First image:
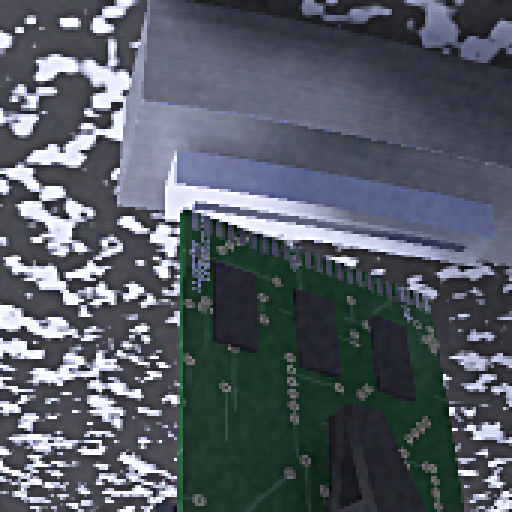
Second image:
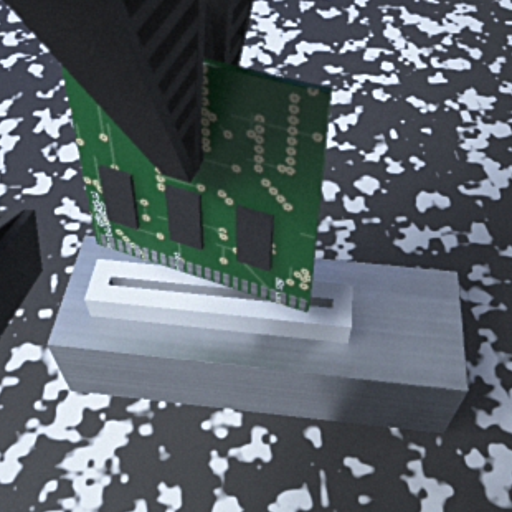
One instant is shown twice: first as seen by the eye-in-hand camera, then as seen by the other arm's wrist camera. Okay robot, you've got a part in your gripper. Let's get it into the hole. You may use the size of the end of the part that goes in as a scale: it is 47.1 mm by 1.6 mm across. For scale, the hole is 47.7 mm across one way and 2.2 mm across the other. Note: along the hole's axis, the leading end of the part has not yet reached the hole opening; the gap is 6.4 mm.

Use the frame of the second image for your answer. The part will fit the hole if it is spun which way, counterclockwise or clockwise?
counterclockwise

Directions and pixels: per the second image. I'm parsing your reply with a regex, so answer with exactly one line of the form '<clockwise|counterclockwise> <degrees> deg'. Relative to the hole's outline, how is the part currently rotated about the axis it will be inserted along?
clockwise 15 deg

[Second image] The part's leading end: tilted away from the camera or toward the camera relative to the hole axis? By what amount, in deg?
Toward, 8°

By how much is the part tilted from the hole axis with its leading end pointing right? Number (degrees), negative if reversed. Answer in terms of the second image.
-2

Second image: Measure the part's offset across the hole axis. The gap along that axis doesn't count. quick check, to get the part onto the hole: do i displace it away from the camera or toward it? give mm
toward the camera, 0.8 mm

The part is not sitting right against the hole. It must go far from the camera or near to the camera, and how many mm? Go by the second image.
Near to the camera, by 0.8 mm.

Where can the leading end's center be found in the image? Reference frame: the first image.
[312, 255]

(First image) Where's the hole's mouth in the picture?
[335, 226]

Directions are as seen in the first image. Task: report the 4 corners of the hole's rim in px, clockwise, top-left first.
[194, 201], [466, 245], [461, 251], [192, 208]

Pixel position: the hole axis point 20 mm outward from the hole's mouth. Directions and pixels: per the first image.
[340, 332]

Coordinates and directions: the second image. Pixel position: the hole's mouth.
[219, 292]

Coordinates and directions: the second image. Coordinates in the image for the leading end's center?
[198, 274]

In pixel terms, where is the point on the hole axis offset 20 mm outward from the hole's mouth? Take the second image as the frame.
[215, 237]

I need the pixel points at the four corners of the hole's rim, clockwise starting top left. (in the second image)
[110, 276], [333, 299], [332, 308], [107, 285]

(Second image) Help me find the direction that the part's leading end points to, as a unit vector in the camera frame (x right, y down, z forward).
[-0.02, 0.76, 0.65]

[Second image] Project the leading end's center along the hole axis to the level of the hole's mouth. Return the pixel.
[200, 291]

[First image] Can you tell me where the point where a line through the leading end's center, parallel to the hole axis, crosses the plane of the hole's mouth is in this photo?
[311, 223]
